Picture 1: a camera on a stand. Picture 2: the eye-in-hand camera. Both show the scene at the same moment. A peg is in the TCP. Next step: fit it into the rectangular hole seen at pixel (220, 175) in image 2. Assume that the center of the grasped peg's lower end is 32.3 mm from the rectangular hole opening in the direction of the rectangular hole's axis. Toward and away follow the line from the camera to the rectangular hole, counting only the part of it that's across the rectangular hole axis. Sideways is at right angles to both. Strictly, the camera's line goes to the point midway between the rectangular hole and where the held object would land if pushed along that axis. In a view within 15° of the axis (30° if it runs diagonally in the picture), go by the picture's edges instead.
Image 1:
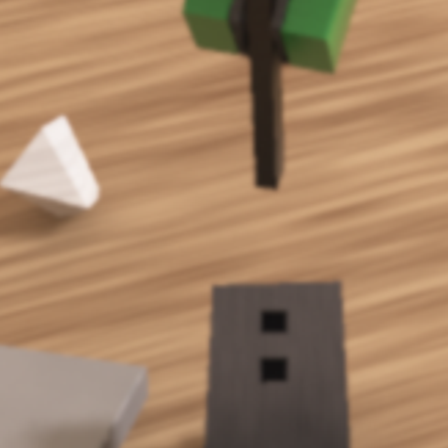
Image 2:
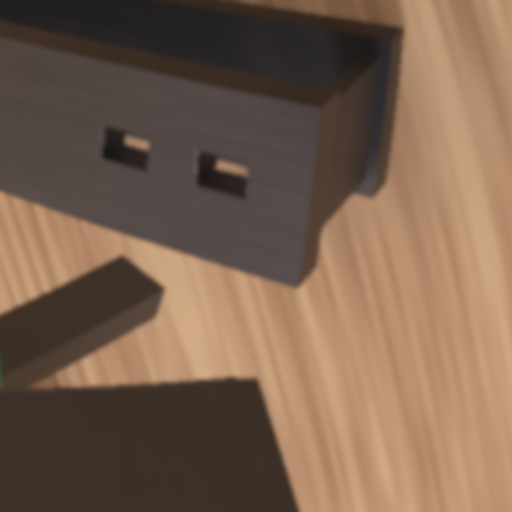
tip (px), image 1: (270, 177)
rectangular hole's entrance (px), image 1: (273, 321)
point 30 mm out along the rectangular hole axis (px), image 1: (270, 202)
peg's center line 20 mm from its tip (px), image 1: (267, 104)
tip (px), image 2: (139, 285)
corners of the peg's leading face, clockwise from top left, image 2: (122, 254), (166, 288), (156, 317), (113, 283)
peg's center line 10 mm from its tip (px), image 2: (79, 317)
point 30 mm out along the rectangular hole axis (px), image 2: (108, 263)
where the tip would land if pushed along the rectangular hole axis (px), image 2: (257, 184)
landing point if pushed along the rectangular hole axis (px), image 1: (273, 305)
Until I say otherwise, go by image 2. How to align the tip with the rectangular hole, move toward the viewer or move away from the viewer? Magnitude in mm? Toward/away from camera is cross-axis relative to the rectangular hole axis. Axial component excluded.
3.9 mm away
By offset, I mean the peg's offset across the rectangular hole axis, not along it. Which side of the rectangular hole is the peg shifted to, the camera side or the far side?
The camera side, 3.9 mm.
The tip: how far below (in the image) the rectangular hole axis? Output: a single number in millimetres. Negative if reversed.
4.7
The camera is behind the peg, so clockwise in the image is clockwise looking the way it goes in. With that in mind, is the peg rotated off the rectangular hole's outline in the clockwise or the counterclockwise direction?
It's rotated off in the clockwise direction.
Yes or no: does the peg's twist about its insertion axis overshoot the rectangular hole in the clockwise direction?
Yes
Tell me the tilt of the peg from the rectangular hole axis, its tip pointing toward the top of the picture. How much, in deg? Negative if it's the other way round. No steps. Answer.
-8.2
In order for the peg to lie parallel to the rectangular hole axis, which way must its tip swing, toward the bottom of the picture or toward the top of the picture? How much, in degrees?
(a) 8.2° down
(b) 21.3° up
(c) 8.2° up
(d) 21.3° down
c
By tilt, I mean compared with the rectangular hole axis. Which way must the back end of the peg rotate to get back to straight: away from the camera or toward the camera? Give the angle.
Toward the camera, 6.6°
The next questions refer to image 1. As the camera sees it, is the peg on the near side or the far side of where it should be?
the far side
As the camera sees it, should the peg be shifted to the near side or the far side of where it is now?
the near side
